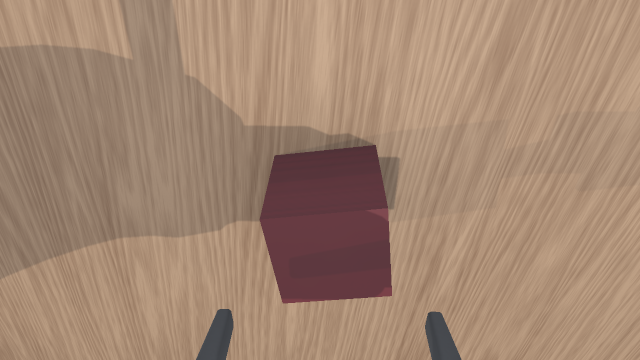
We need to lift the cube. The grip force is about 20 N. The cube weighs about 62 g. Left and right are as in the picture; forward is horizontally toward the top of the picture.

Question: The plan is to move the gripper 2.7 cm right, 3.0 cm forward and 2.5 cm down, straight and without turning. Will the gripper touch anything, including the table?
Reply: Yes

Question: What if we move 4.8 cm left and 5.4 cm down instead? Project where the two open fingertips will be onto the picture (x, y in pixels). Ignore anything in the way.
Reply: [148, 211] and [290, 212]

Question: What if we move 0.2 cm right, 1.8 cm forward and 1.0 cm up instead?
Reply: [223, 305] and [448, 308]

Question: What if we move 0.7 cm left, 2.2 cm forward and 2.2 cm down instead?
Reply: [217, 220] and [402, 222]

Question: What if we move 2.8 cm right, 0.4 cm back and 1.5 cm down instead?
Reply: [320, 290] and [496, 292]

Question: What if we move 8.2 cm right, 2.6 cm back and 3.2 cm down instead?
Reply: [448, 297] and [598, 299]
